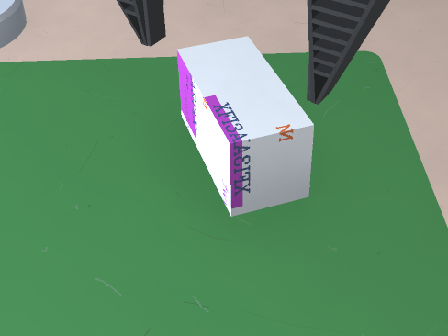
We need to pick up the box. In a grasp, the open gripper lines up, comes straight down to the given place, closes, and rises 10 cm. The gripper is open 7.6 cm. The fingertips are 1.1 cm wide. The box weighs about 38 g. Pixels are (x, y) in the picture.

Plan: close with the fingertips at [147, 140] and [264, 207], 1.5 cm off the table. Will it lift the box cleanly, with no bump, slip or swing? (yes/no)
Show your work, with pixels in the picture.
Way in: clear.
The fingers overlap it by 2.8 cm from their tips.
They only catch its edge, so the first finger pushes it aside.
Answer: no
